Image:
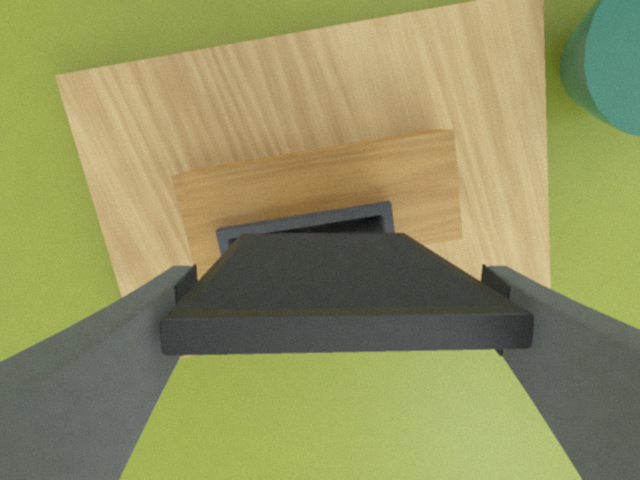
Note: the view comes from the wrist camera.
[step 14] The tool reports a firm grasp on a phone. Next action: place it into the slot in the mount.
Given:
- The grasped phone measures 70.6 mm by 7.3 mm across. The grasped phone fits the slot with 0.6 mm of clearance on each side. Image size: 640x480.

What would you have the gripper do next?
Tilt the phone's back end 2 degrees left and 5 degrees down in the image, pivoting on its leading end. Roll it 9 degrees counterclockwise, as seen from its back end. Shift the phone 7.9 mm left and 0.7 mm down in the image. Then guide it straight in.
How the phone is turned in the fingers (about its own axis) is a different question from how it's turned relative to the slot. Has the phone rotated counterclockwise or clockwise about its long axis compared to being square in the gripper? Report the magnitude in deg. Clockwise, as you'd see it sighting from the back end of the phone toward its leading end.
0 degrees
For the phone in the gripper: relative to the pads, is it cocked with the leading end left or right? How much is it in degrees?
2 degrees left
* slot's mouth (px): [305, 235]
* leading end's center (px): [323, 241]
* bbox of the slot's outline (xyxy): [227, 214, 385, 256]
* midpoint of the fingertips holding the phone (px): [339, 295]
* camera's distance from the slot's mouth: 19.6 cm
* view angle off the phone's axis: 10 degrees
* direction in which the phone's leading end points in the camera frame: [-0.04, -0.17, 0.99]
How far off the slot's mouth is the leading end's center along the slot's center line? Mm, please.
Hard to tell from nearly end-on: probably 0 to 17 mm. A look from the side would settle it.
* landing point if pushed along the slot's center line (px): [323, 234]
